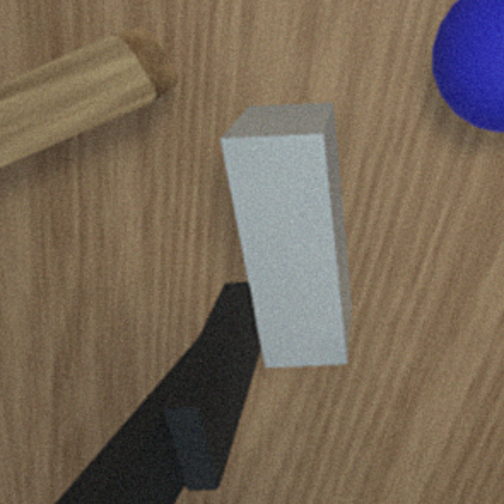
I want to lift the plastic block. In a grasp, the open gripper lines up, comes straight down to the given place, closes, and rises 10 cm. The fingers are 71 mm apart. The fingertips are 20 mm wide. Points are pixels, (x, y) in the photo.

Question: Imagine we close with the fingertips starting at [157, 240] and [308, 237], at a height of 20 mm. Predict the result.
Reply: A finger hits the plastic block on the way in.
